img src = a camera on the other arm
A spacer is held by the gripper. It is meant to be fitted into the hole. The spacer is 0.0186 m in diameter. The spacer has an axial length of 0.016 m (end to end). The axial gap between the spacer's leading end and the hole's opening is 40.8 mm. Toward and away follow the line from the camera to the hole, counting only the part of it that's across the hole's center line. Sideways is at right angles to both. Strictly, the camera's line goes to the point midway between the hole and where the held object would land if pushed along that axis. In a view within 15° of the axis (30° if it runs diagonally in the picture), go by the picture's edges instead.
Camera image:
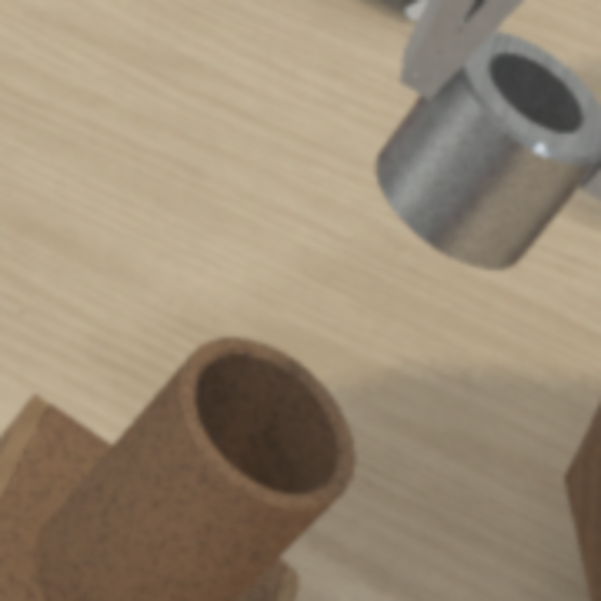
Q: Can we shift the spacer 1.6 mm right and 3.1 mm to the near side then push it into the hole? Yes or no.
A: No. That move goes the wrong way. Swing the spacer's rear end 4.7° right and 4.6° to the near side, pivoting on its leading end. Shift the spacer 1.6 mm right and 3.1 mm to the far side. Then push it straight in.
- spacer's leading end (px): [451, 204]
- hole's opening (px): [270, 420]
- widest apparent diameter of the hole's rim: 168 px
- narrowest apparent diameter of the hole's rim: 109 px
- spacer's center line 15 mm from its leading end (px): [532, 97]
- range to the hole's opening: 31.1 cm
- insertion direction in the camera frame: [-0.49, 0.46, 0.74]
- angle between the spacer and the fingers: 6.6°
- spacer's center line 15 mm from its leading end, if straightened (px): [537, 110]
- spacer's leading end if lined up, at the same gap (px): [474, 201]
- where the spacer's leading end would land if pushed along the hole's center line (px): [248, 424]
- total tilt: 6.6°
